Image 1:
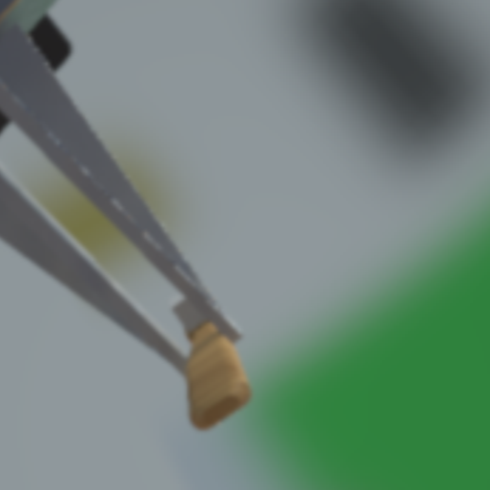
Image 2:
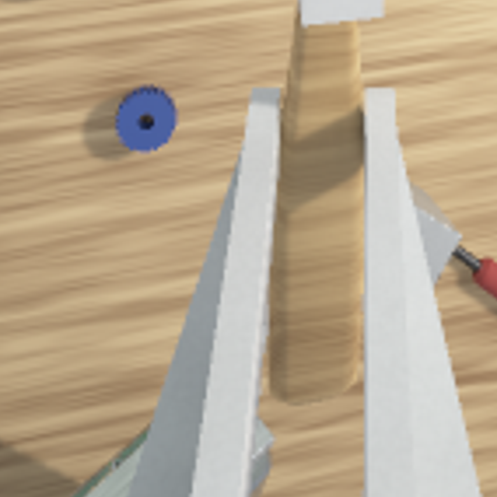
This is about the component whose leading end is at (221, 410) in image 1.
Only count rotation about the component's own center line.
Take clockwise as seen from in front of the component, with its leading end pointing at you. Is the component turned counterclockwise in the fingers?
no
